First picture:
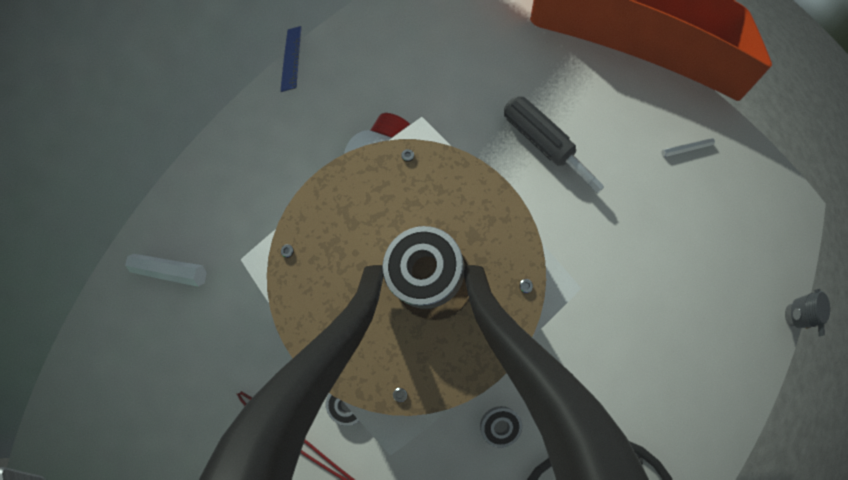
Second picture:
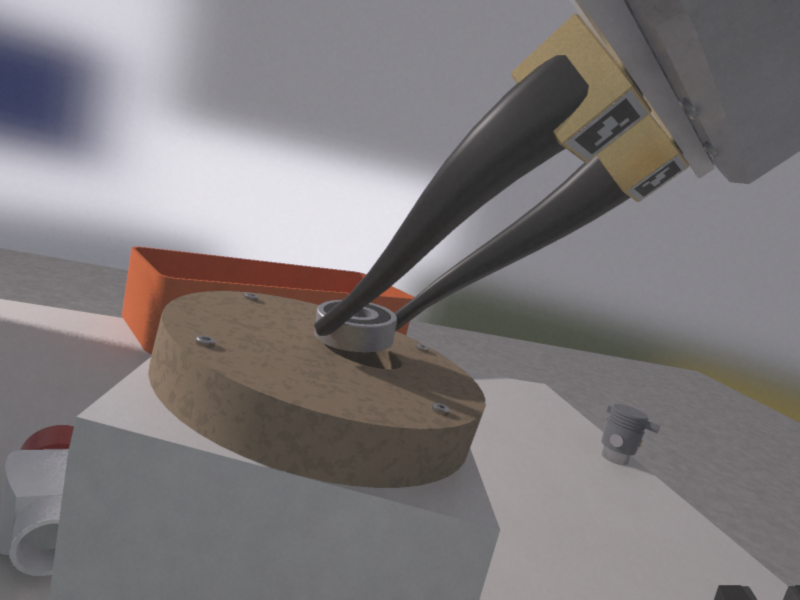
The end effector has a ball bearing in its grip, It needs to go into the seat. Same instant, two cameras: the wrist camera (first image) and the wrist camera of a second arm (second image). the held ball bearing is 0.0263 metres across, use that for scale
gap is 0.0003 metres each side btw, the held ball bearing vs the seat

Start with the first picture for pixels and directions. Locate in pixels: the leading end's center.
[426, 270]
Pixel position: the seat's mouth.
[434, 281]
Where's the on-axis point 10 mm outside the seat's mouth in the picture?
[435, 277]
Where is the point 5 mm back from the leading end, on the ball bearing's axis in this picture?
[423, 267]
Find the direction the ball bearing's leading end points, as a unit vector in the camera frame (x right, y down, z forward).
[0.18, 0.30, 0.94]
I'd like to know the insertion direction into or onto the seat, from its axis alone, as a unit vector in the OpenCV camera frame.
[0.00, 0.24, 0.97]
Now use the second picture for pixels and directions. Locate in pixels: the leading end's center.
[354, 336]
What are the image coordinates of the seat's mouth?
[363, 351]
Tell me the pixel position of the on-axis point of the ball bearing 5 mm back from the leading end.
[356, 322]
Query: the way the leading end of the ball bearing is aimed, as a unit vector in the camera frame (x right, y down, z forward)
[-0.15, 0.95, 0.28]
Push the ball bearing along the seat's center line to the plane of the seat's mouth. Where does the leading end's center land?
[350, 347]
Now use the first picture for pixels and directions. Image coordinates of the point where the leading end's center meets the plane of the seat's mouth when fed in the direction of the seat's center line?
[426, 272]
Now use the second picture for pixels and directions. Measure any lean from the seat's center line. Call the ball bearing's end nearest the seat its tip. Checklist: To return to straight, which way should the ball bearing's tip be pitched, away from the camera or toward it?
The tip should be pitched 6° toward the camera.
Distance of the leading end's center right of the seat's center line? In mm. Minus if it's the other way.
-4.3
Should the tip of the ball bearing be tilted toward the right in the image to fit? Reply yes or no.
no
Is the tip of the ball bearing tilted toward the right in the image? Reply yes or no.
yes
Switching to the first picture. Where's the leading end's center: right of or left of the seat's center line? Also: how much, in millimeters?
2.9 mm left
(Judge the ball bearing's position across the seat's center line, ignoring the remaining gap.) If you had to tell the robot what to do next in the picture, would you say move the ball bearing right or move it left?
I'd say move it right.
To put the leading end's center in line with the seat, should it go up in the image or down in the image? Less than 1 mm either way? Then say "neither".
down
